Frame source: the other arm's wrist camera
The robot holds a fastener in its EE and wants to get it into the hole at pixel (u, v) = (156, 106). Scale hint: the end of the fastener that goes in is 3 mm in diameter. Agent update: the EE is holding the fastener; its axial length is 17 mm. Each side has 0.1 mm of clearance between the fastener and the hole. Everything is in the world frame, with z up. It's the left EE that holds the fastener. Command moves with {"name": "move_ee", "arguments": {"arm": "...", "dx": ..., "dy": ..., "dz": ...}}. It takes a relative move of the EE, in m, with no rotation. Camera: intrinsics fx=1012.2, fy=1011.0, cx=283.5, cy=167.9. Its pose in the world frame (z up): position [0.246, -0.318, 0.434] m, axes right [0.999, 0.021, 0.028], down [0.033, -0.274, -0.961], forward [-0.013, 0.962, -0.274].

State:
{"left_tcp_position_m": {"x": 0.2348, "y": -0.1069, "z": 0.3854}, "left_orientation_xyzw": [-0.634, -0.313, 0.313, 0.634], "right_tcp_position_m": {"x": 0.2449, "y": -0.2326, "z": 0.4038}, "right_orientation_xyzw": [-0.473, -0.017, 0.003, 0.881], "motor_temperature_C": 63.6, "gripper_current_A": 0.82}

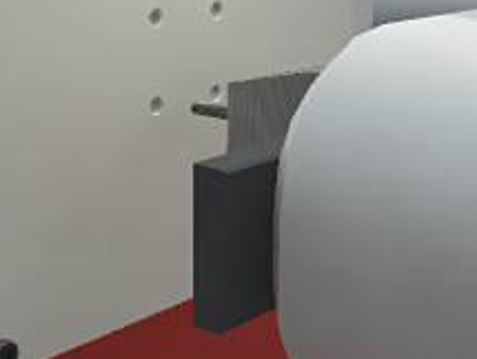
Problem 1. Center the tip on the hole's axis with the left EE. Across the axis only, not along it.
{"name": "move_ee", "arguments": {"arm": "left", "dx": -0.0054, "dy": -0.0071, "dz": 0.0013}}

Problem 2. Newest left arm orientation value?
[-0.634, -0.313, 0.313, 0.634]
